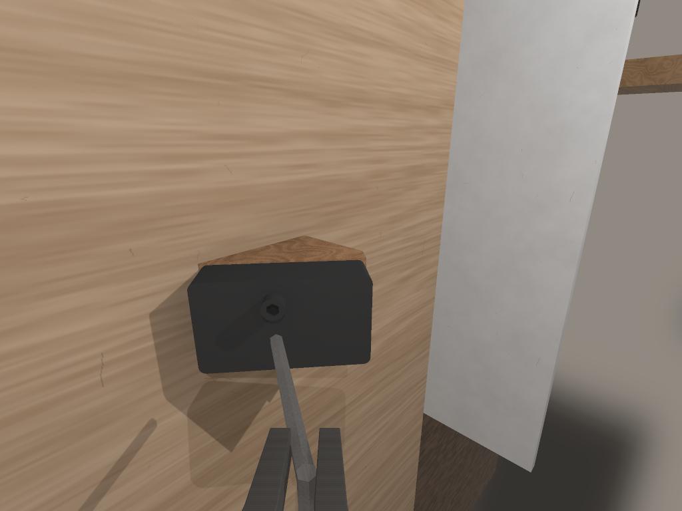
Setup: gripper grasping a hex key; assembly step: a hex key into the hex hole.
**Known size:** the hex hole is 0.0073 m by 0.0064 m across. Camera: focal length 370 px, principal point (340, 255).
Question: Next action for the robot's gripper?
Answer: Swing the hex key's tail end 10° left, pivoting on its leading end. Move the hex key 4 mm left and 10 mm towards the camera. Then slide it straight in.
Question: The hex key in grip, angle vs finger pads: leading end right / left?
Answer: left
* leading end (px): (276, 339)
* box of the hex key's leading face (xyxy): [270, 334, 281, 345]
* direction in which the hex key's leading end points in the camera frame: [-0.27, -0.31, 0.91]
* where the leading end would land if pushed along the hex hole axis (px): (277, 328)
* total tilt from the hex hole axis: 10°
